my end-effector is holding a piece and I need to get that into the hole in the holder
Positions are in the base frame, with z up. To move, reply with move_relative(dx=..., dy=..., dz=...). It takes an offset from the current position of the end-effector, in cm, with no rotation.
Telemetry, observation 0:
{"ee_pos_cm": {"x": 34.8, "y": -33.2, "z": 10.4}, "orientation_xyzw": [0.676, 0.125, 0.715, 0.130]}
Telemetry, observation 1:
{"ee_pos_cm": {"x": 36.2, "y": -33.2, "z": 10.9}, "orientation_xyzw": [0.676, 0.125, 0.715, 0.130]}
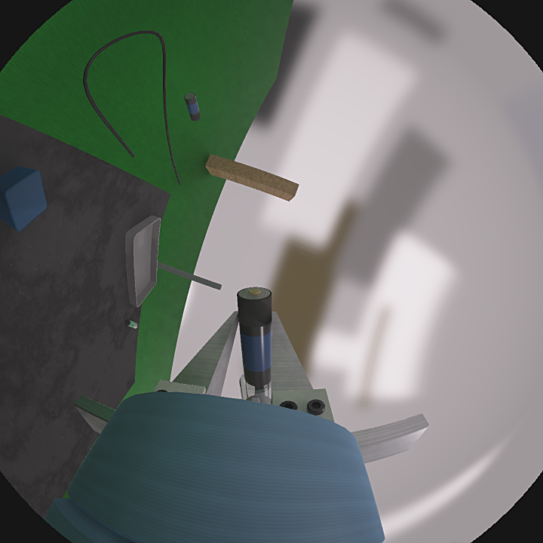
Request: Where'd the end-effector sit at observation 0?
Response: {"x": 34.8, "y": -33.2, "z": 10.4}
